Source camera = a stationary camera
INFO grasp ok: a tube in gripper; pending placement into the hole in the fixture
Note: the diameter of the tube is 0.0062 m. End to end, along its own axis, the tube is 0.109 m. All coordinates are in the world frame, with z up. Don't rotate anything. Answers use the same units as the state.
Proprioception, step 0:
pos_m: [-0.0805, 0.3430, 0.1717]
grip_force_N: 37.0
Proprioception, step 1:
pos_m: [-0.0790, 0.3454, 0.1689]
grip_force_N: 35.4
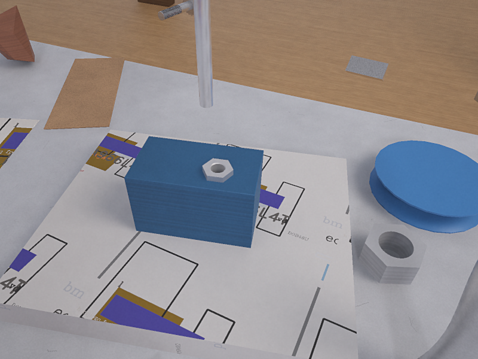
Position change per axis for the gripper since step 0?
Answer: [0.0015, 0.0024, -0.0028]
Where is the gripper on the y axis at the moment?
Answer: 0.3454 m
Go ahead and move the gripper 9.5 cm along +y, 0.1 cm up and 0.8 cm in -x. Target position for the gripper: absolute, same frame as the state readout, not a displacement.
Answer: [-0.0870, 0.4404, 0.1699]
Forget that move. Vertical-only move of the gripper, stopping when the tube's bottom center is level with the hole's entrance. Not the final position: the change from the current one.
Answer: [0.0000, 0.0000, -0.0402]
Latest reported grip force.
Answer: 35.4 N
